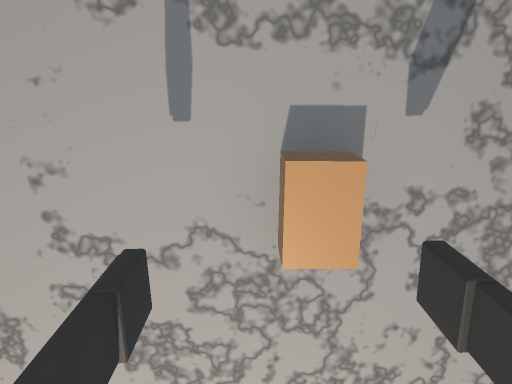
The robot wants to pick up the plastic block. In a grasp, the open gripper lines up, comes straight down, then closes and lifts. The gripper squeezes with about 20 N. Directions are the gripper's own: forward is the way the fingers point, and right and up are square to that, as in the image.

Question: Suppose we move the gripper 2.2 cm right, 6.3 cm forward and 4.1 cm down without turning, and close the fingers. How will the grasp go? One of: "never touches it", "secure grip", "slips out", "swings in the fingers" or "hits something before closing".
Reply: never touches it

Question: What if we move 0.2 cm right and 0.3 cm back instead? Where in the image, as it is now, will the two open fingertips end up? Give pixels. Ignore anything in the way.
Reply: (154, 283) and (429, 275)

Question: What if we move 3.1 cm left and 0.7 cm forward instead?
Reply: (67, 272) and (324, 265)

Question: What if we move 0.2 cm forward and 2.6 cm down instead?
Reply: (158, 340) and (409, 333)

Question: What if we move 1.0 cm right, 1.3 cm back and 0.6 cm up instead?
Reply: (170, 281) and (474, 272)
